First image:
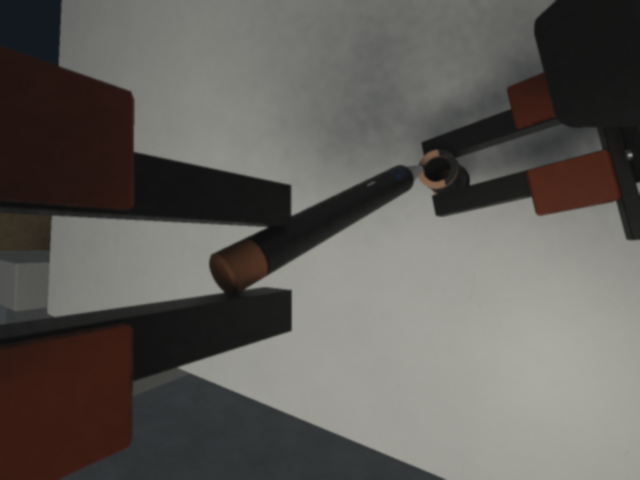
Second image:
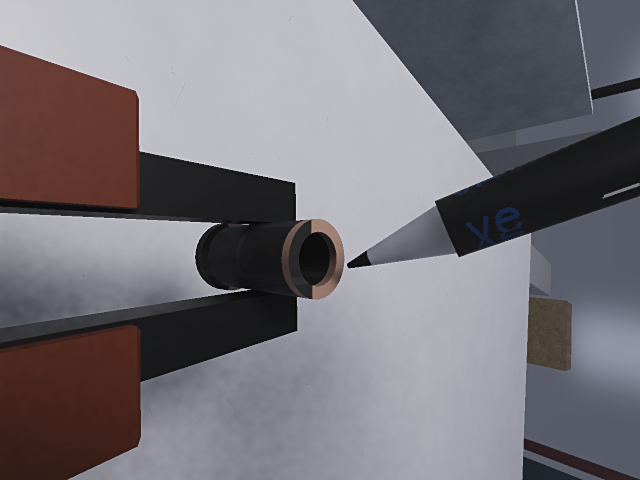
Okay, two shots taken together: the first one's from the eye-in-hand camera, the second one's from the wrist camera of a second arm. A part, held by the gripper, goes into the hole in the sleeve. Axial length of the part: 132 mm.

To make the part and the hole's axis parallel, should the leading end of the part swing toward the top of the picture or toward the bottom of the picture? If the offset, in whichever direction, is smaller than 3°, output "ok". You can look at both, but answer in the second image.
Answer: up
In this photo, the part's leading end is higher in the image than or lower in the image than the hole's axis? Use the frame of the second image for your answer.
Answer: lower
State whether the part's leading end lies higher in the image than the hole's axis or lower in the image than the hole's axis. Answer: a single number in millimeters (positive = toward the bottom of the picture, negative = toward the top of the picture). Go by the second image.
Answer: 1.5
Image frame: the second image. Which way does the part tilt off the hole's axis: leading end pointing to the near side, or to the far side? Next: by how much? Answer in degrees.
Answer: near side, 18°
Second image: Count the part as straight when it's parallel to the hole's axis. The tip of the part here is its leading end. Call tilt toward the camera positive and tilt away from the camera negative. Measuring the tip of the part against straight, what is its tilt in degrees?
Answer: +18°
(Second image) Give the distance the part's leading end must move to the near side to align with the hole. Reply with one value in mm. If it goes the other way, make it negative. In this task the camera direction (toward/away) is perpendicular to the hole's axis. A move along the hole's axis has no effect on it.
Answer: 4.9
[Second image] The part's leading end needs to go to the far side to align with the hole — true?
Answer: no
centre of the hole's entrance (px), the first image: (436, 168)
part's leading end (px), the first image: (424, 166)
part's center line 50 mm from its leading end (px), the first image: (374, 193)
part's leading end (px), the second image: (348, 265)
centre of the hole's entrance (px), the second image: (318, 258)
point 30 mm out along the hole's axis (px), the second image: (425, 262)
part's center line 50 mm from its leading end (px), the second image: (562, 185)
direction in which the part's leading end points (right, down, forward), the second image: [-0.85, 0.37, 0.38]
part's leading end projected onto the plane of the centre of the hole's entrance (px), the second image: (330, 265)
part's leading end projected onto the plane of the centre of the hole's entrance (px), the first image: (427, 168)
